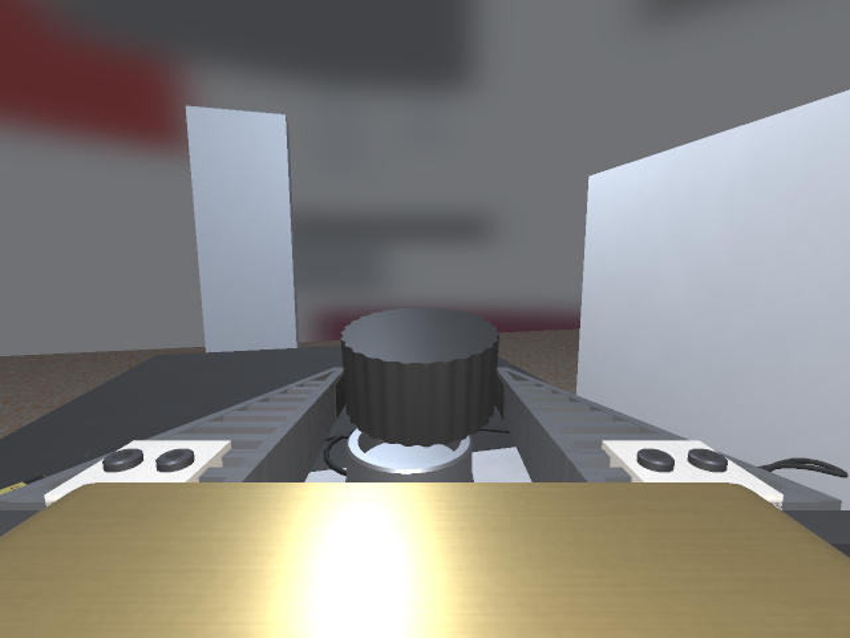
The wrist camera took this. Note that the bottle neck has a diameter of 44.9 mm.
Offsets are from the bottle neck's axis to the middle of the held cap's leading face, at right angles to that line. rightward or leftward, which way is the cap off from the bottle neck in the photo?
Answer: rightward
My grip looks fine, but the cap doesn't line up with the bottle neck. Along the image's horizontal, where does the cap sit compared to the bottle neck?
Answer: To the right of it.
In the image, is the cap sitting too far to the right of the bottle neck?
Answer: Yes
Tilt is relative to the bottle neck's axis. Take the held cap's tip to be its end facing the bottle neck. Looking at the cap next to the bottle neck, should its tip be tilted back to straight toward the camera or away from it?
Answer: Its tip should be tilted back toward the camera.
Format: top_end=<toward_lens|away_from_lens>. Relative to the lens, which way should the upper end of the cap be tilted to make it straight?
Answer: top_end=away_from_lens
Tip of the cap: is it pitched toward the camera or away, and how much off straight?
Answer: Away, 10°
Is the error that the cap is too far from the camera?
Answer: No
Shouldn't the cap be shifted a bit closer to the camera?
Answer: No
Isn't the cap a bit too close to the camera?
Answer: Yes
